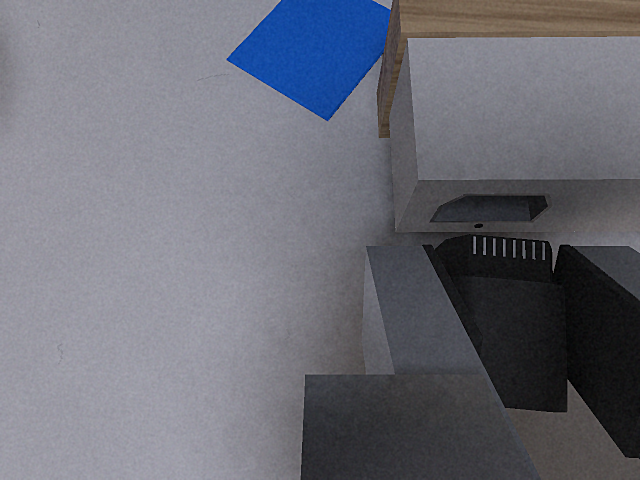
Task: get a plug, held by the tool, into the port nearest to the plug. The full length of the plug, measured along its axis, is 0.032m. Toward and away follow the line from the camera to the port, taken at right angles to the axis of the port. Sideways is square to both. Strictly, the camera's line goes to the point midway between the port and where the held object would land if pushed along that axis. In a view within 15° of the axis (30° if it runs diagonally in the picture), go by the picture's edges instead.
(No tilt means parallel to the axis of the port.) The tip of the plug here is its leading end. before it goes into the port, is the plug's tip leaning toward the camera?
yes

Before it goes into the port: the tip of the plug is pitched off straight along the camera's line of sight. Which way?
Toward the lens

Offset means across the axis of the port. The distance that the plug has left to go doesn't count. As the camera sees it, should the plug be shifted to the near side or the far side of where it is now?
the far side

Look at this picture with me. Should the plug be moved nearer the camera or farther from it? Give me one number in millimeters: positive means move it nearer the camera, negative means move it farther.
-0.9 mm

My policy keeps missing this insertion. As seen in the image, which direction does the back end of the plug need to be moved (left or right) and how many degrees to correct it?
Right, 7 degrees

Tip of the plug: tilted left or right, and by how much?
Right by 7°

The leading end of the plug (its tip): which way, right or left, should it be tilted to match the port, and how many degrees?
Left, 7°
